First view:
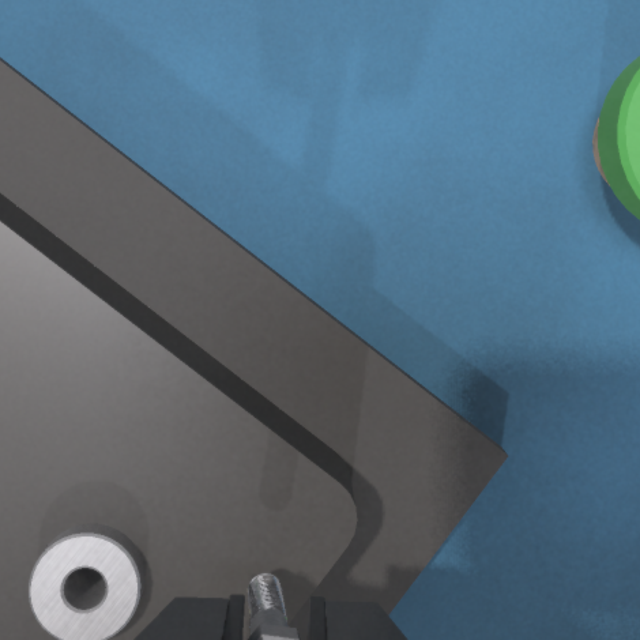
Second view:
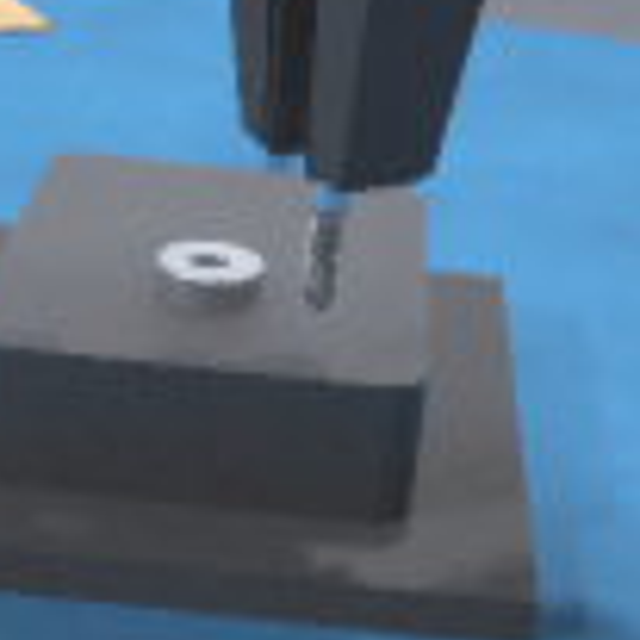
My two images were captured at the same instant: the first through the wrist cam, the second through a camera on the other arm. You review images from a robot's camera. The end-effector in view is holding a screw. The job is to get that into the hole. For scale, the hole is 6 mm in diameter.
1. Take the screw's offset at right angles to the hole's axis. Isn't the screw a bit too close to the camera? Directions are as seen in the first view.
Yes

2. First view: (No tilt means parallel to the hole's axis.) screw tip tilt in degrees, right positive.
-3.8

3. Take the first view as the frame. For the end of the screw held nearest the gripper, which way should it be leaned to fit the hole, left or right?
left

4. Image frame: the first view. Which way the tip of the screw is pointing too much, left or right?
It points too much to the left.

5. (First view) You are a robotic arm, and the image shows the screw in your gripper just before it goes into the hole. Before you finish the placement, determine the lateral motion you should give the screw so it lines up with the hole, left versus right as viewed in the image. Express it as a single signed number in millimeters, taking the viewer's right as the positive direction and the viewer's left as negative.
-25 mm

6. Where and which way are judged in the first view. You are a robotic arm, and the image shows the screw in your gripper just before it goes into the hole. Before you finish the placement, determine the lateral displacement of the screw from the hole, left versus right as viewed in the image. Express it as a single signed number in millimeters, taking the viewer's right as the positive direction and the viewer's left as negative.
+25 mm
